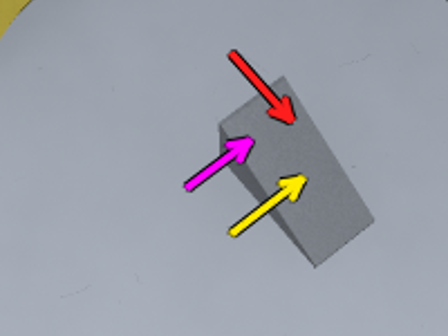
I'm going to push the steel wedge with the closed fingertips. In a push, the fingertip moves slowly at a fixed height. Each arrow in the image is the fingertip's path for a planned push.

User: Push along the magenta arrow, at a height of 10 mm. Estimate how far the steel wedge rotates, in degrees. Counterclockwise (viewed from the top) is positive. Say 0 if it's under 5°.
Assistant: -32

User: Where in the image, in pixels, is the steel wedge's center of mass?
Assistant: [284, 163]

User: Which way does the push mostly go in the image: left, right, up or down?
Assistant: right
